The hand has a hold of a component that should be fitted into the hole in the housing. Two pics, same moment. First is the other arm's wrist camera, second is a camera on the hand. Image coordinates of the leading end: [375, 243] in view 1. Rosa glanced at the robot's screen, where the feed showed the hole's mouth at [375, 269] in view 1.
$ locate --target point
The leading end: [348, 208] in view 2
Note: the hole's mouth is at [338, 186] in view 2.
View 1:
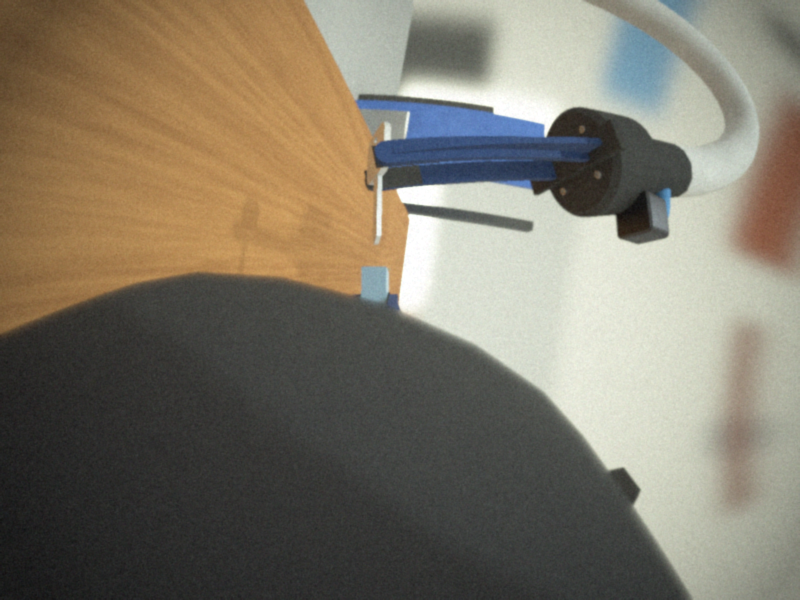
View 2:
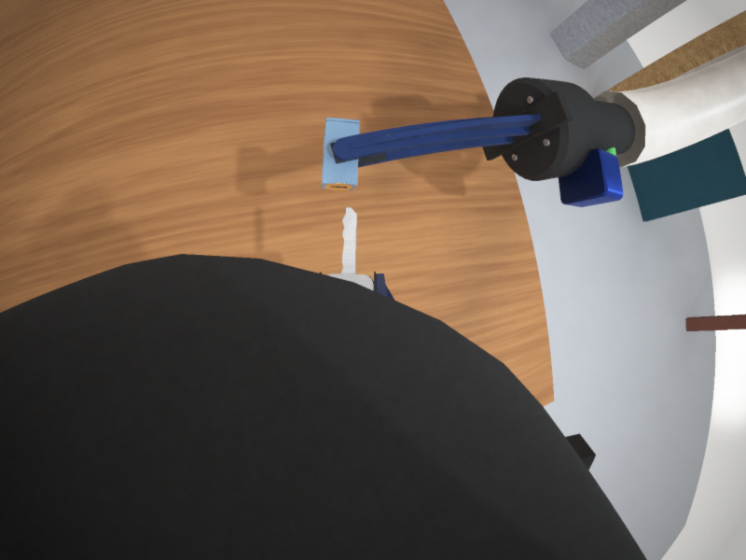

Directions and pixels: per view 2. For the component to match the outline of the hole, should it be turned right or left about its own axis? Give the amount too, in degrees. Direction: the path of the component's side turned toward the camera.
23° right
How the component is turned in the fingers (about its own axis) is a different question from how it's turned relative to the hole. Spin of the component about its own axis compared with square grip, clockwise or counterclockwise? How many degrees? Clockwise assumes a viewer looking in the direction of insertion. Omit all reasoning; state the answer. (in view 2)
9° counterclockwise
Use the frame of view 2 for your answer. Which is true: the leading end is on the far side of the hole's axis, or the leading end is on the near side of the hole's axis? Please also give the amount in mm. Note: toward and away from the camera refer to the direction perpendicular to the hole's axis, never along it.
0.4 mm to the far side
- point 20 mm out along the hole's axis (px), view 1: [376, 227]
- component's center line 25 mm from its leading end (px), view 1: [376, 192]
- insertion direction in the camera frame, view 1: [0.00, 1.00, -0.05]
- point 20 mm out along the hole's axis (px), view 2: [337, 226]
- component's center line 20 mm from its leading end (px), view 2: [347, 248]
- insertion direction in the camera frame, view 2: [0.02, -1.00, -0.05]
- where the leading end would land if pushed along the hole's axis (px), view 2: [349, 187]
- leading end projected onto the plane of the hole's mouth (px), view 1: [375, 267]
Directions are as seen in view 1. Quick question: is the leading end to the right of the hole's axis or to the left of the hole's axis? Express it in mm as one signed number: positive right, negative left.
-0.1
